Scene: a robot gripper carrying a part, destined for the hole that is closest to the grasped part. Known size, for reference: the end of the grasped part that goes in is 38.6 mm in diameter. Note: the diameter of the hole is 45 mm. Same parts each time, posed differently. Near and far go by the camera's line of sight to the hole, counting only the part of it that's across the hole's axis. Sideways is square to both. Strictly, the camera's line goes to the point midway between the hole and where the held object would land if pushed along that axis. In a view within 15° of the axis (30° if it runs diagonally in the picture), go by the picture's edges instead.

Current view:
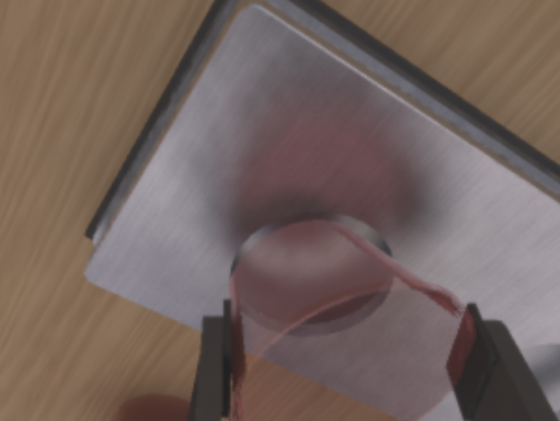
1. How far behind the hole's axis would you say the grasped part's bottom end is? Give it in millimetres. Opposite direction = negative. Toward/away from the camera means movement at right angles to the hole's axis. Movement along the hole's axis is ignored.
-5.1
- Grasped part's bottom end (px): [298, 280]
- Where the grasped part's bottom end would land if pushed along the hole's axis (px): [296, 266]
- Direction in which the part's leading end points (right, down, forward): [-0.26, -0.69, 0.68]

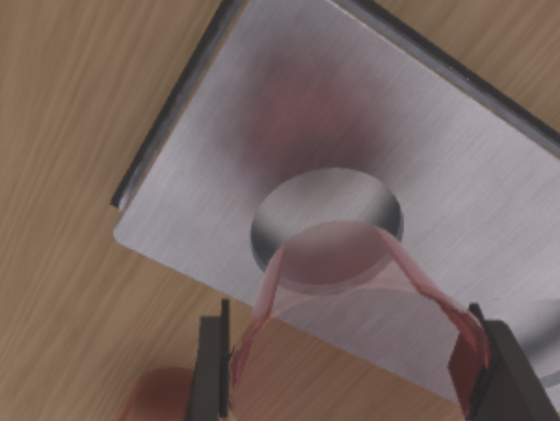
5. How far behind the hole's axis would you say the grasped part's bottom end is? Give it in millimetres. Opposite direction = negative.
-2.1
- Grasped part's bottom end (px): [336, 281]
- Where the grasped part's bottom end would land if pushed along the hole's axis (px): [326, 230]
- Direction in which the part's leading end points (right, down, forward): [0.02, -0.69, 0.73]

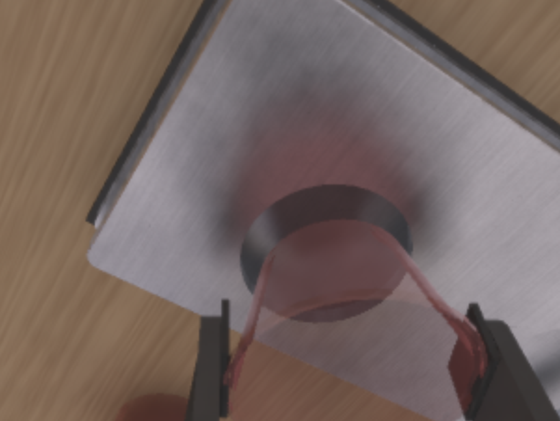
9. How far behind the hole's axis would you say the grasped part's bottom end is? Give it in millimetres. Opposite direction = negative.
4.6
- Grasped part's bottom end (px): [332, 278]
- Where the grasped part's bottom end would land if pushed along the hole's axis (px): [331, 272]
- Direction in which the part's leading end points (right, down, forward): [0.00, -0.73, 0.68]

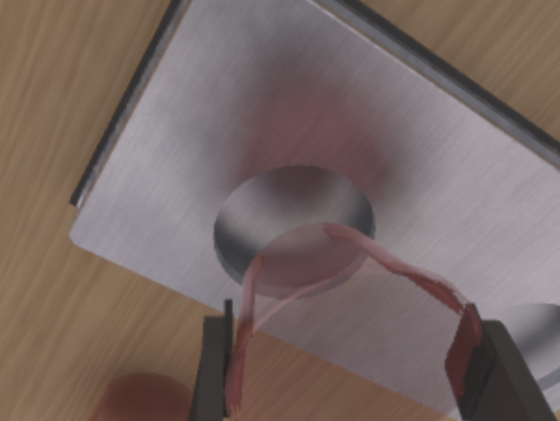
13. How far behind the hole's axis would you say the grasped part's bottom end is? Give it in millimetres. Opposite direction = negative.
6.0
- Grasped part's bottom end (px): [312, 286]
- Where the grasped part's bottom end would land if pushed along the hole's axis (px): [307, 253]
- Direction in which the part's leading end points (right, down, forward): [-0.14, -0.61, 0.78]

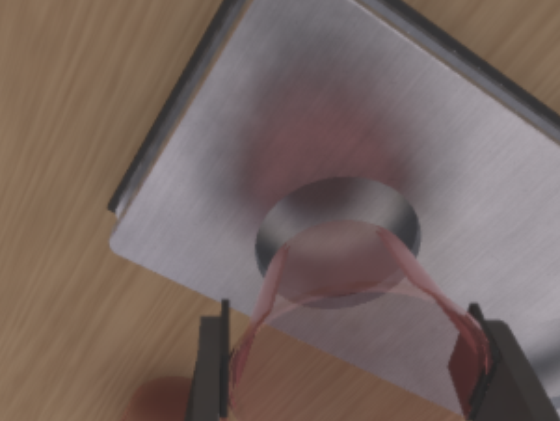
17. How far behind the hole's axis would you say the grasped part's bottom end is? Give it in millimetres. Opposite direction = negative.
2.4
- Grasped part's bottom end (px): [338, 280]
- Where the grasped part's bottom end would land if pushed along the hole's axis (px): [334, 256]
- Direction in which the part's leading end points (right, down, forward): [0.04, -0.70, 0.71]

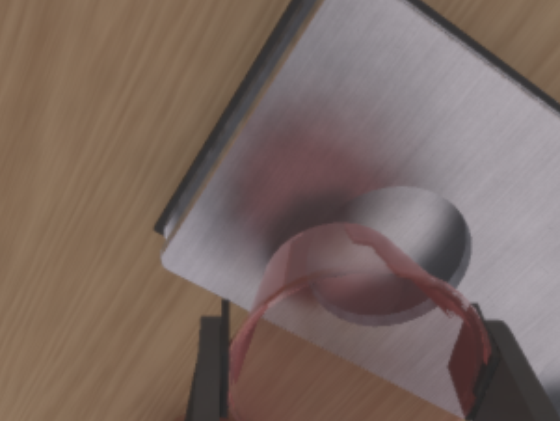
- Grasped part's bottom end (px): [333, 286]
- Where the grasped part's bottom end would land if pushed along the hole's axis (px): [329, 268]
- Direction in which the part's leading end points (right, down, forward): [0.02, -0.62, 0.79]
